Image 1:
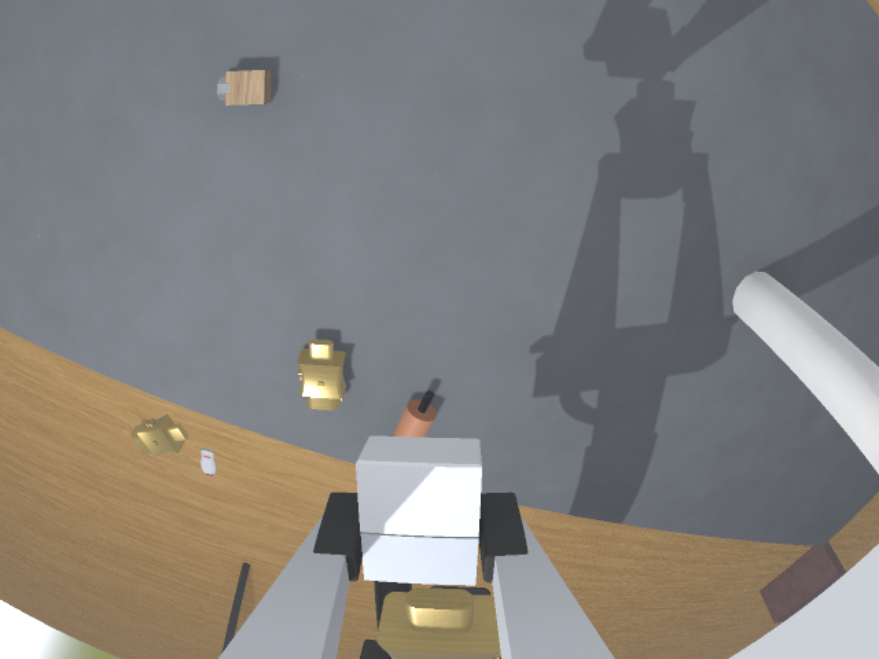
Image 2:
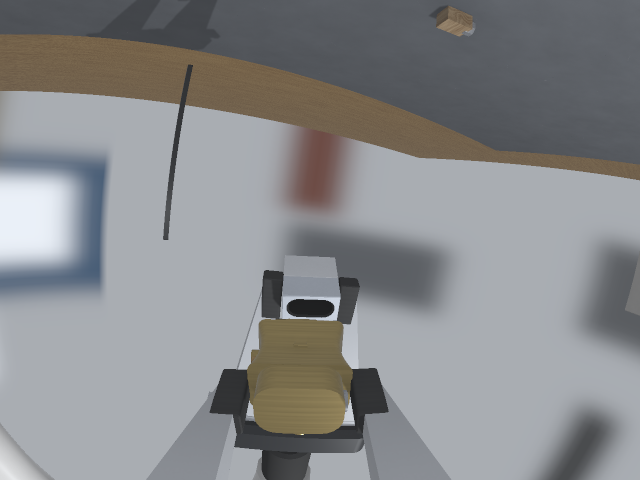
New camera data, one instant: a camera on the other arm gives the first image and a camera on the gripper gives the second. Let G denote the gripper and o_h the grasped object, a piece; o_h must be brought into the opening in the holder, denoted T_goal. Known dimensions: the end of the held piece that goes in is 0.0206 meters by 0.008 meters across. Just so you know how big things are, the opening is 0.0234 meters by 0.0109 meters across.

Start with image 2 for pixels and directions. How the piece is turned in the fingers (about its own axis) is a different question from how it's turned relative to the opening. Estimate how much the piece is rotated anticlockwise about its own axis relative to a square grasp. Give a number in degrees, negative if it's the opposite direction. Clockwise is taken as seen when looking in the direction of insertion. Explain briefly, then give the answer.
Across its tip, its midline runs from (281, 325) to (320, 326)
Square in the fingers, that would run from (281, 325) to (320, 325)
So it's rolled about 2° clockwise
Answer: -2
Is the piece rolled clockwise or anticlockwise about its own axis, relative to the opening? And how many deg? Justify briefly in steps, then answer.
Across its tip, its midline runs from (281, 325) to (320, 326)
Matched to the opening, that would run from (281, 324) to (320, 326)
So it's rolled about 2° anticlockwise
Answer: anticlockwise, 2°
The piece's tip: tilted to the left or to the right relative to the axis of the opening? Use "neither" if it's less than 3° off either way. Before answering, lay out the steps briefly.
Tip at (301, 325)
50 mm back along its center line: (299, 390)
If it were straight, that would be at (301, 413)
The difference has a component of 1.2 px to the left
At about 2.6 px/mm, that's 1.2 / 2.6 = 0.5 mm
Its tail end leans asin(0.5 / 50) = 1° that way, so its tip points to the right
Answer: neither
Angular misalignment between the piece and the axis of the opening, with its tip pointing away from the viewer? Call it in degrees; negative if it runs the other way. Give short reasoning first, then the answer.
If it were straight, the piece would be seen about 46° from end-on
It's seen about 29° from end-on
Its tail end leans 46 - 29 = 17° toward the viewer, so its tip points away from the viewer
Answer: 17
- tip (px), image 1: (439, 598)
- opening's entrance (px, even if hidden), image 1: (422, 565)
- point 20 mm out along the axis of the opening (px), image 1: (422, 615)
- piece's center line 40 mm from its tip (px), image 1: (442, 654)
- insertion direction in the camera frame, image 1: [0.00, -0.99, -0.17]
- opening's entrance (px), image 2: (310, 308)
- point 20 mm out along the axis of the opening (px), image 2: (311, 336)
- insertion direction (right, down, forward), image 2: [-0.03, -0.53, 0.85]
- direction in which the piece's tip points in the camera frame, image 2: [-0.02, -0.27, 0.96]
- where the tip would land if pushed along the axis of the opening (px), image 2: (301, 309)
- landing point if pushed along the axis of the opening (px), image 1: (439, 567)
